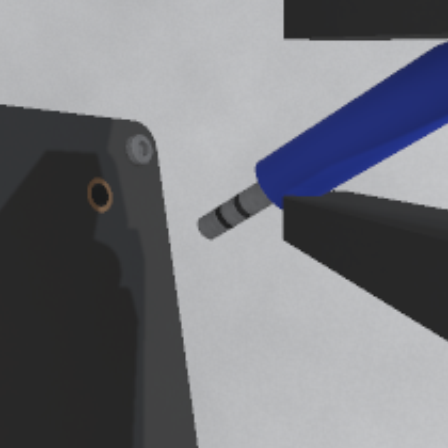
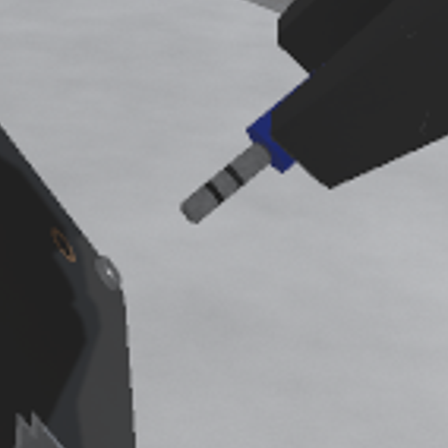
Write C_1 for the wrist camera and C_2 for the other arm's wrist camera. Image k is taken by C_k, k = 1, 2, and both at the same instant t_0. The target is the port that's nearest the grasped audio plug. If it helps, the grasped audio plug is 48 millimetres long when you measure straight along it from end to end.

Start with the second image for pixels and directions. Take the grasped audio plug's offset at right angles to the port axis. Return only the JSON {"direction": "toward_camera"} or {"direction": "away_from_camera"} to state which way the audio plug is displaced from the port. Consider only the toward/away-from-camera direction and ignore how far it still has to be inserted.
{"direction": "toward_camera"}

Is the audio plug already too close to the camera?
Yes

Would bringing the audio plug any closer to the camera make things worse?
Yes

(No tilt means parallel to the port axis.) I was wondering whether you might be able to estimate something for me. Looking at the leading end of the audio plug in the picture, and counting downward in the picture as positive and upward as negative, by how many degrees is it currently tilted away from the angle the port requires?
+6°

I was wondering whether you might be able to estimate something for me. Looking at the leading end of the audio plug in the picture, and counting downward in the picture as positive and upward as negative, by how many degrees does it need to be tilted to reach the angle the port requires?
-6°

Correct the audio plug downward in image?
No

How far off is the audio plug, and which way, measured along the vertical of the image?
6 mm toward the bottom

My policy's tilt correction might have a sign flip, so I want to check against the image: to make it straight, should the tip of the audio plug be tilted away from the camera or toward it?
The tip should be tilted away from the camera.
